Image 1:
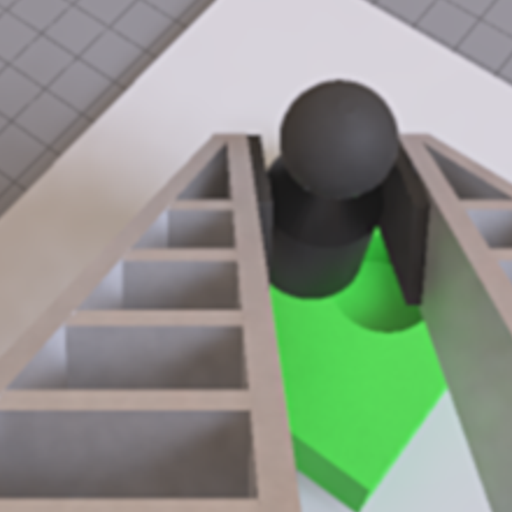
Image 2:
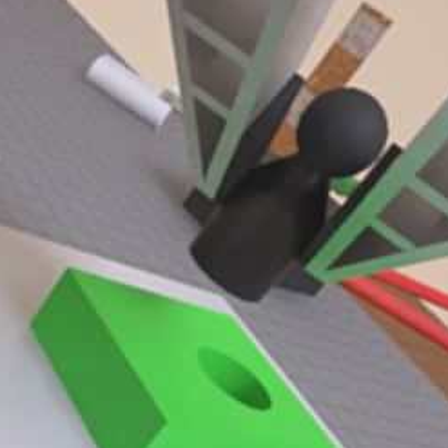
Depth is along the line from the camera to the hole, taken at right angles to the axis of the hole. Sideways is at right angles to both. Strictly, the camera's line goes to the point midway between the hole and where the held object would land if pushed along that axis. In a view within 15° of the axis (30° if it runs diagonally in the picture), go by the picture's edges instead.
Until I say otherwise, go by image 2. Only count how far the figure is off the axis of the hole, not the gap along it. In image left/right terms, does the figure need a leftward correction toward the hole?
No

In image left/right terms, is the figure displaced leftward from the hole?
Yes

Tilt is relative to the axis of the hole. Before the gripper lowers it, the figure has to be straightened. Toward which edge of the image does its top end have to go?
Left
